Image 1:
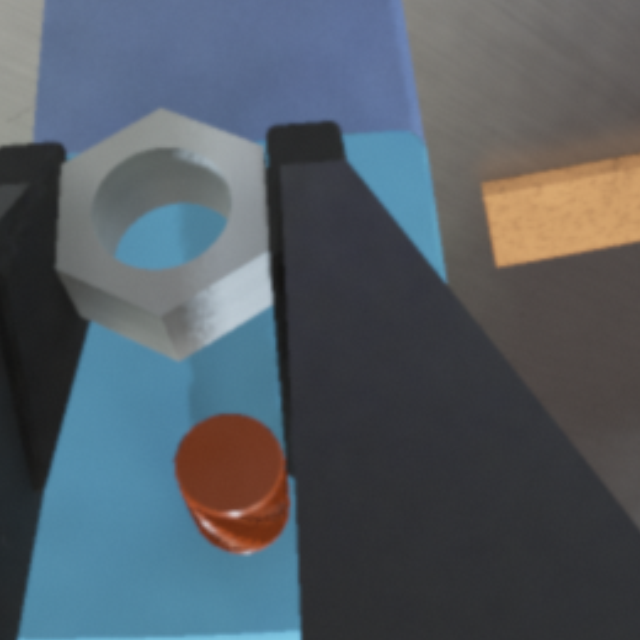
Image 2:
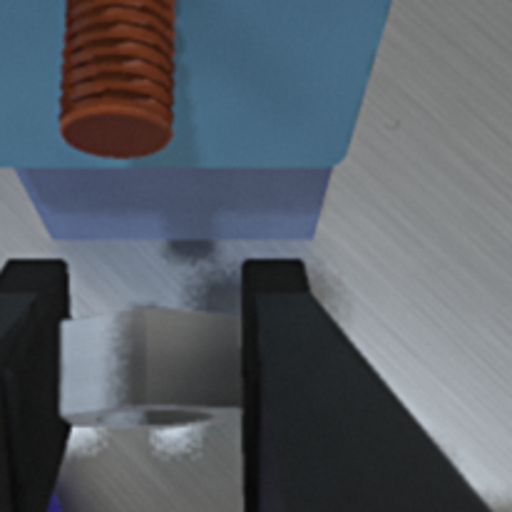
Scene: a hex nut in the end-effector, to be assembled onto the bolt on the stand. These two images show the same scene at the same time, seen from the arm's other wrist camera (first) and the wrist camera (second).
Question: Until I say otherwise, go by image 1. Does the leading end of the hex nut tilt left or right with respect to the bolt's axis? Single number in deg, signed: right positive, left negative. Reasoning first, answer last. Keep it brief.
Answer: Leading end at x=178, y=259
10 mm back along its center line: x=160, y=207
If it were straight, that would be at x=164, y=209
The difference has a component of 3.3 px left
At about 10.99 px/mm, that's 3.3 / 10.99 = 0.3 mm
Its tail end leans asin(0.3 / 10) = 2° that way, so its leading end points right
So: +2

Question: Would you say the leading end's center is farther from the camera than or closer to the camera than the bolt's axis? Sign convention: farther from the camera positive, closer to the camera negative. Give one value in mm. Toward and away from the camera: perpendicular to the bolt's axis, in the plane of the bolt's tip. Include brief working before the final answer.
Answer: Image 1: leading end at x=178, y=259, bolt at x=228, y=463
Image 2: leading end at x=153, y=327, bolt at x=115, y=137
Let g be the gap along the axis, d the offset away from image 1's camera, and s the offset to the right in image 1
s ≈ 0.6 mm
In image 1 it looks 20.5 mm out along the axis: 0.3 g + 0.95 d - 0.01 s = 20.5
In image 2 it looks 21.2 mm out along the axis: 0.91 g + 0.39 d + 0.14 s = 21.2
Solving: g = 16.1 mm, d = 16.5 mm
So: +16.5
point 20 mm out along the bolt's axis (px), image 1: x=209, y=397
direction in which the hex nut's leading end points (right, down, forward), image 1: [0.10, 0.56, 0.82]
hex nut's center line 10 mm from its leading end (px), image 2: x=155, y=416
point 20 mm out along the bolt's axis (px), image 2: x=108, y=327
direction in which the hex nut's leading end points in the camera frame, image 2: [-0.04, -0.96, 0.27]
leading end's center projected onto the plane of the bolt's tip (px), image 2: x=156, y=195
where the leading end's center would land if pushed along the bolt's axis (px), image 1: x=196, y=325
